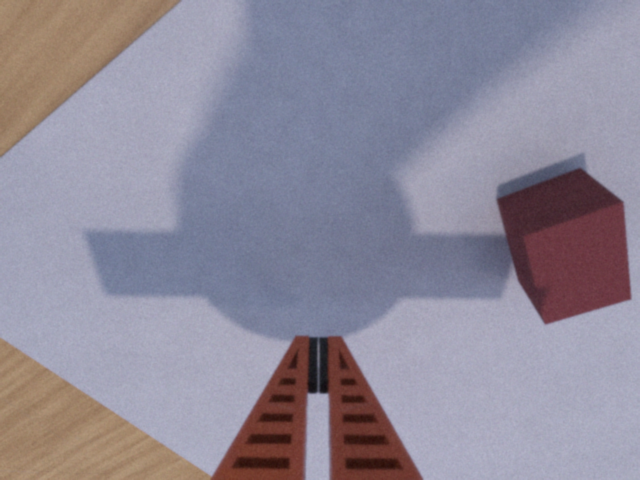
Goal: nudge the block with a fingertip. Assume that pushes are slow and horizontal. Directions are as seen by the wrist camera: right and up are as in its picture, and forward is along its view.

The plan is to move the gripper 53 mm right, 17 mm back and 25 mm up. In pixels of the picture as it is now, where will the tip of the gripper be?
(543, 251)

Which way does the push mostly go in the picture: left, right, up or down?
right

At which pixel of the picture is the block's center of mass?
(562, 248)

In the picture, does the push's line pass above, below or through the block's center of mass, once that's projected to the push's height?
Above it

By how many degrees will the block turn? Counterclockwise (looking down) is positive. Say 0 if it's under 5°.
-26

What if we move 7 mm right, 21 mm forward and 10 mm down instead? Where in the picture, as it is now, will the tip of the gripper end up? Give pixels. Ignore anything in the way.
(339, 356)

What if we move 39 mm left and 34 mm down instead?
(176, 465)

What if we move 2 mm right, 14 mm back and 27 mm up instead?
(325, 244)

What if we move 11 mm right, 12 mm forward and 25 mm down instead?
(355, 413)
